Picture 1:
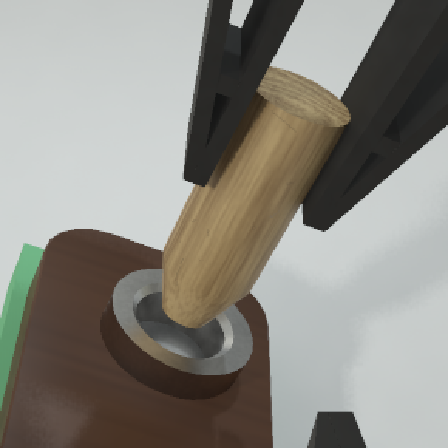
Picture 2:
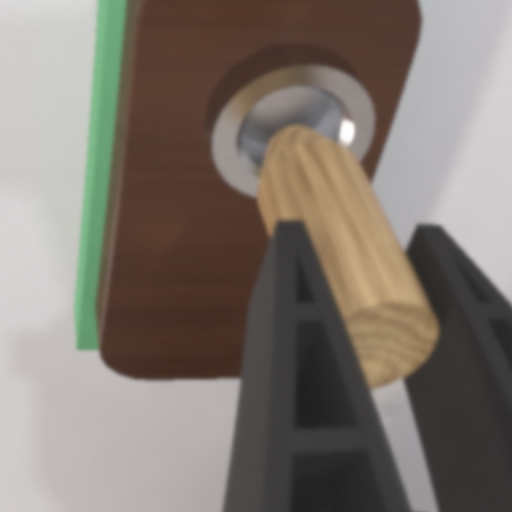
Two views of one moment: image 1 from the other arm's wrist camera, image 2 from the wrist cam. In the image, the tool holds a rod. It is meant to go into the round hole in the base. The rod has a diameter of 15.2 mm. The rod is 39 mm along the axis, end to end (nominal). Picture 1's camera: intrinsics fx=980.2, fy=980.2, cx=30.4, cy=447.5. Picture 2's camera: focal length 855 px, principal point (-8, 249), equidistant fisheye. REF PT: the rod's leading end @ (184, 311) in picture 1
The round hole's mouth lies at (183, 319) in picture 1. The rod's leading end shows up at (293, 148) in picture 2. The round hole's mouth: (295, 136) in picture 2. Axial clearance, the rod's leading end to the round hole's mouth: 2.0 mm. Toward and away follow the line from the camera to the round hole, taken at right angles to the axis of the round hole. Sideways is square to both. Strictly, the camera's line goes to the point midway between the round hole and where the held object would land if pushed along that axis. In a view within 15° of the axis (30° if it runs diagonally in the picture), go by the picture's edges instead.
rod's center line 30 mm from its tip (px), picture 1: (270, 150)
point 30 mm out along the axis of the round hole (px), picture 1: (268, 168)
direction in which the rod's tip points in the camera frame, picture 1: [-0.30, 0.67, 0.68]
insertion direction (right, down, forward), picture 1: [-0.29, 0.62, 0.72]
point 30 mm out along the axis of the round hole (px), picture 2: (352, 290)
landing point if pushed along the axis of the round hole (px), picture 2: (289, 139)
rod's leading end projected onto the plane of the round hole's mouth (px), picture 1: (179, 320)

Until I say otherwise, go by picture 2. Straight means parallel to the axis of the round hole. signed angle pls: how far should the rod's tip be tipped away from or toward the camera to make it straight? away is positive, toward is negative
-3°

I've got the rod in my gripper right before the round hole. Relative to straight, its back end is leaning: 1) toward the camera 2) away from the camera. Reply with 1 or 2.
1

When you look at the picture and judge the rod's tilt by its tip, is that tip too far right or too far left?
The tip is too far left.

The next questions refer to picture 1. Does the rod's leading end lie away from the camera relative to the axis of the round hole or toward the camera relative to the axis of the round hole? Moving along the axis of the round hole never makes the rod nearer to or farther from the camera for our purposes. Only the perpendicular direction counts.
toward

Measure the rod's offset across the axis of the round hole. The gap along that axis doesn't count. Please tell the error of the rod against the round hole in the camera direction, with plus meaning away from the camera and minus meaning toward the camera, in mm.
-0.7 mm
